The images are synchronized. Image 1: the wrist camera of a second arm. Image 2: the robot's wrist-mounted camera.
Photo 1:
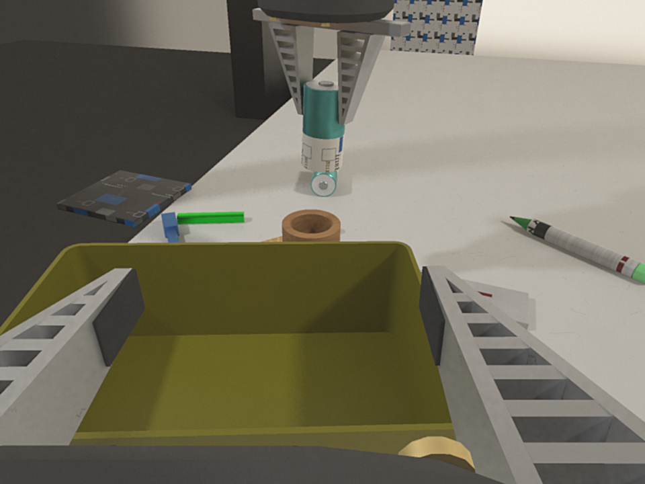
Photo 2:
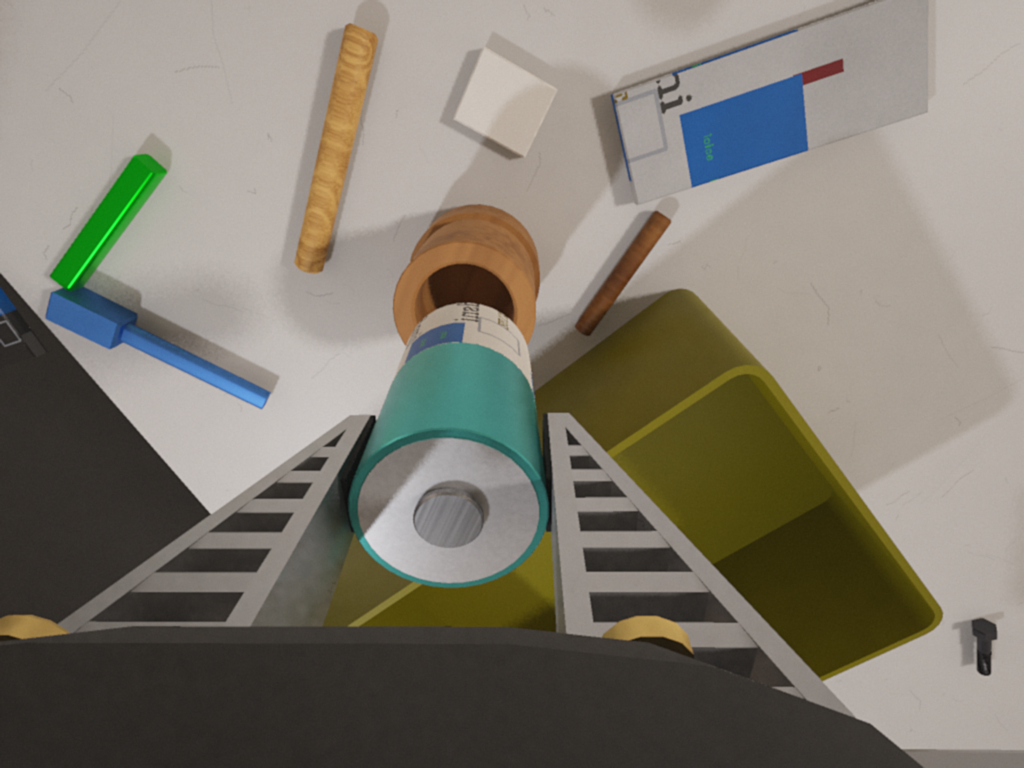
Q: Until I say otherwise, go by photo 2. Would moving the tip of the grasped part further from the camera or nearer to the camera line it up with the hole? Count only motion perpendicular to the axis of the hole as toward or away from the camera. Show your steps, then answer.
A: Photo 2: leading end at (467, 361), hole at (464, 313)
Photo 1: leading end at (321, 164), hole at (311, 222)
Let g be the gap along the axis, d the offset away from photo 2's camera, and s the offset to the right in photo 2
s ≈ 3.7 mm
In photo 2 it looks 9.4 mm out along the axis: 0.34 g + 0.94 d - 0.03 s = 9.4
In photo 1 it looks 37.3 mm out along the axis: 0.87 g - 0.28 d - 0.4 s = 37.3
Solving: g = 42.8 mm, d = -5.4 mm
Final answer: Further

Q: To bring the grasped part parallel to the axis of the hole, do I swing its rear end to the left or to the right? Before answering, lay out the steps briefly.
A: Leading end at (467, 361)
50 mm back along its center line: (449, 515)
If it were straight, that would be at (432, 516)
The difference has a component of 15.9 px to the right
At about 7.72 px/mm, that's 15.9 / 7.72 = 2.1 mm
Its rear end leans asin(2.1 / 50) = 2° that way, so its leading end points to the left
Final answer: Left

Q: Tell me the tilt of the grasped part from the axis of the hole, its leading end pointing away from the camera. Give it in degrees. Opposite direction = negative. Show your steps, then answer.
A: If it were straight, the grasped part would be seen about 24° from end-on
It's seen about 24° from end-on
Its rear end leans 24 - 24 = 0°
Final answer: 0

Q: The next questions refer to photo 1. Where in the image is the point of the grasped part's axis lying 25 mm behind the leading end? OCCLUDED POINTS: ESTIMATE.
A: (323, 126)

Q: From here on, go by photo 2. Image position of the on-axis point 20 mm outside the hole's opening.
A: (456, 339)

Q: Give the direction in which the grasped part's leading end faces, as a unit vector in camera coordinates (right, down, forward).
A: [-0.02, -0.43, 0.90]

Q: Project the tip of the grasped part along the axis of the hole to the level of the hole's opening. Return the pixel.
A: (481, 300)

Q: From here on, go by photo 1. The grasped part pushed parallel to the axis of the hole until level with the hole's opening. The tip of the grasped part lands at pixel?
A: (320, 222)

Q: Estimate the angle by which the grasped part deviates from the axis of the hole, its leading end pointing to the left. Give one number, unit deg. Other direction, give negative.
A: +2

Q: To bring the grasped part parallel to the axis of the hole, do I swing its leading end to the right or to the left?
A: Right

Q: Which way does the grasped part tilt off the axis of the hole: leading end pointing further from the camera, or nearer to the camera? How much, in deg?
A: Further, 1°
